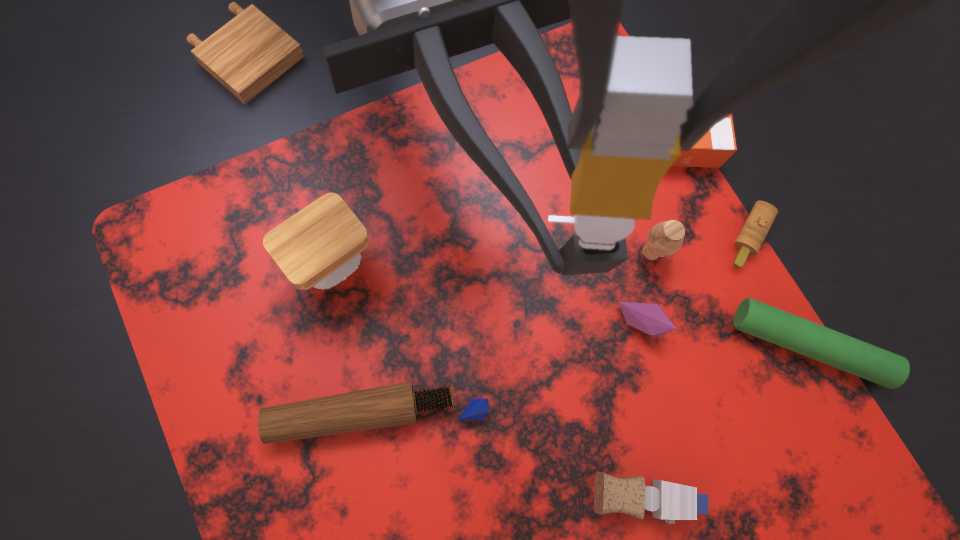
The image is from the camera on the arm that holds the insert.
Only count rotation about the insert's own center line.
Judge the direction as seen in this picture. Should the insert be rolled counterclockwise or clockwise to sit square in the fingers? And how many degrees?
Counterclockwise, 5°
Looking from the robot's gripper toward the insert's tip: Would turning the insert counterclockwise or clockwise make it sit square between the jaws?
Counterclockwise
